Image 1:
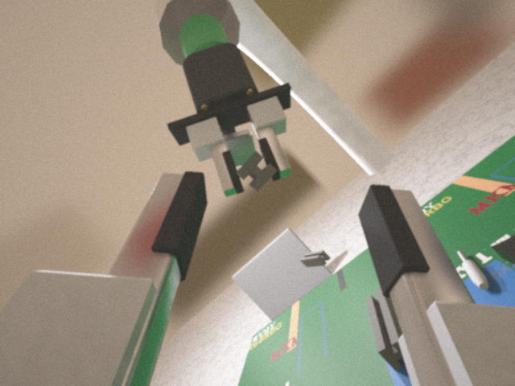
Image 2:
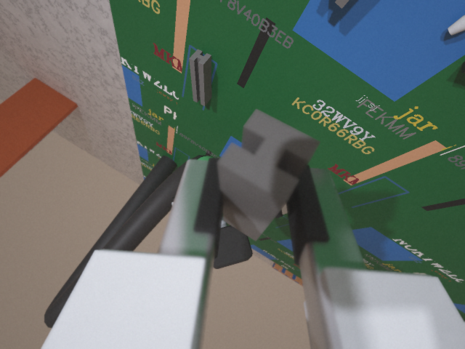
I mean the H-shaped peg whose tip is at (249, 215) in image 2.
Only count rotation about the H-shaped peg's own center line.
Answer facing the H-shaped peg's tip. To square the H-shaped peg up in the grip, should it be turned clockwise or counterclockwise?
Clockwise
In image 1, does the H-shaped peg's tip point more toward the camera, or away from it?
Toward
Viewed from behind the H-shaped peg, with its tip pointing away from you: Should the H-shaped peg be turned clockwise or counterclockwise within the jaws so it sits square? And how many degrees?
Counterclockwise, 28.0°
